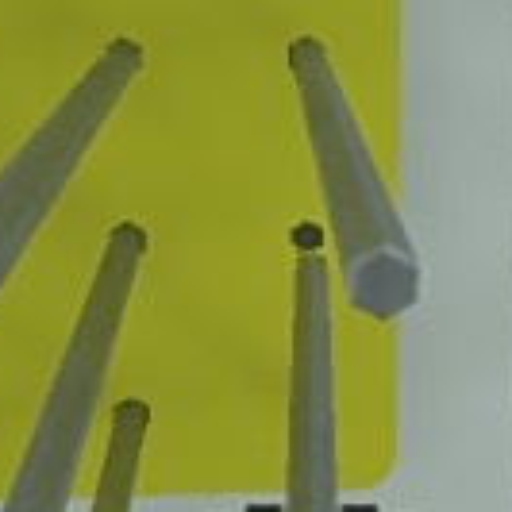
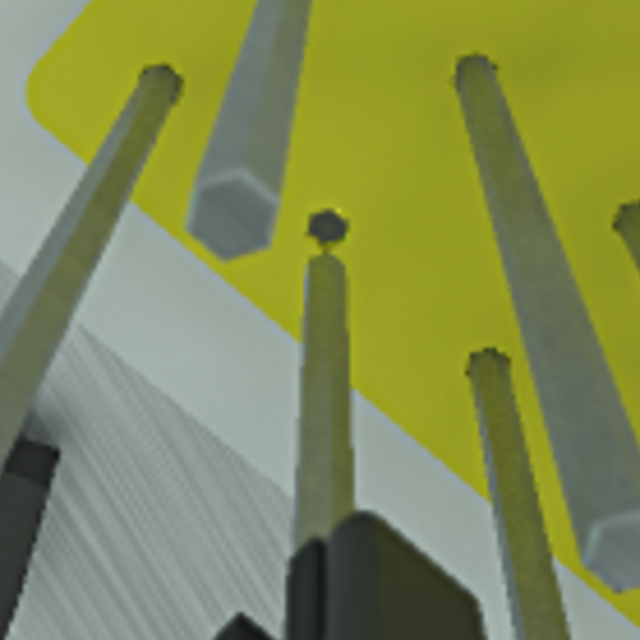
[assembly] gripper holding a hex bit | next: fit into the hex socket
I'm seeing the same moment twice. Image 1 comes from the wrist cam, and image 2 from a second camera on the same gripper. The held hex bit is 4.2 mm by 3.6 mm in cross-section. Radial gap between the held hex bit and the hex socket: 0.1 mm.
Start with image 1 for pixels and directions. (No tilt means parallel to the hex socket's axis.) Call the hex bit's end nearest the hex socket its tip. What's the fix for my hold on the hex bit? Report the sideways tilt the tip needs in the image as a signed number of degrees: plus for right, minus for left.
-3°
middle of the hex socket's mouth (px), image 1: (307, 238)
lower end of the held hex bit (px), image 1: (311, 266)
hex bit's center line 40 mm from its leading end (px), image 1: (311, 443)
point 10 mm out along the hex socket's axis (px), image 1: (311, 264)
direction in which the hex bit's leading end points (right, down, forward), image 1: [0.00, -0.17, 0.99]
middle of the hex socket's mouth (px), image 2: (327, 230)
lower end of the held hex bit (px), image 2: (325, 271)
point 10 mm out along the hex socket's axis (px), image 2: (325, 269)
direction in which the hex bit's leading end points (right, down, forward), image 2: [0.00, -0.17, 0.99]
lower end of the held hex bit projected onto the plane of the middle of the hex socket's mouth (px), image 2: (327, 230)
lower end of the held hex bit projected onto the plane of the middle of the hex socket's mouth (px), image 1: (307, 238)
